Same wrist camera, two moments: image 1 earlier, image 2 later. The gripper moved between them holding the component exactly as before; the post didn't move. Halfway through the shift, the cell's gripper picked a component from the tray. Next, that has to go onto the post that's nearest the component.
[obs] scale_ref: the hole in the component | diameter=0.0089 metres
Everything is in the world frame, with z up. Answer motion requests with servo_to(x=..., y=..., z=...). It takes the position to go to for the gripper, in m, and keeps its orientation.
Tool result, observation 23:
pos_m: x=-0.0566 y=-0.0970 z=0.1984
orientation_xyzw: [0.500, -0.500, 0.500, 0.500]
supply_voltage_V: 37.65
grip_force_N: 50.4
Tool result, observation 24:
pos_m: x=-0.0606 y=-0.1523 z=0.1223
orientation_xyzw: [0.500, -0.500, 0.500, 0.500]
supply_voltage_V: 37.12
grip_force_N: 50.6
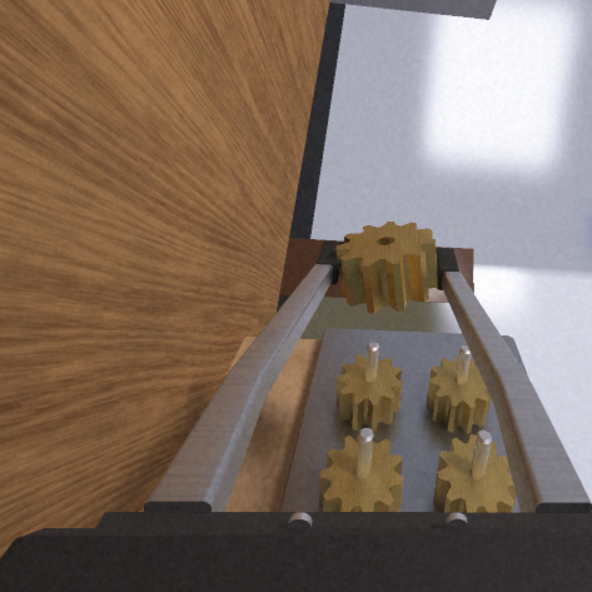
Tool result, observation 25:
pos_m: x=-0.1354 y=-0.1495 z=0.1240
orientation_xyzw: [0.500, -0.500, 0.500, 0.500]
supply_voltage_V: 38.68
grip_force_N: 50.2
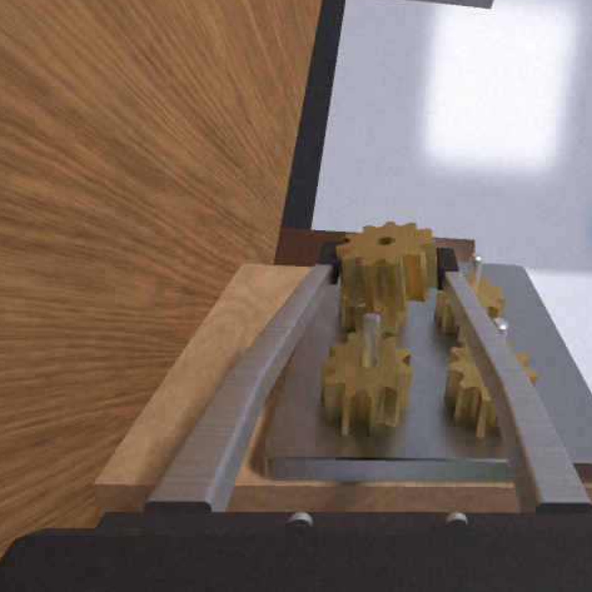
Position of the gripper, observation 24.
x=-0.0606 y=-0.1523 z=0.1223
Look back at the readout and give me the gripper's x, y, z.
x=-0.1354 y=-0.1495 z=0.1240
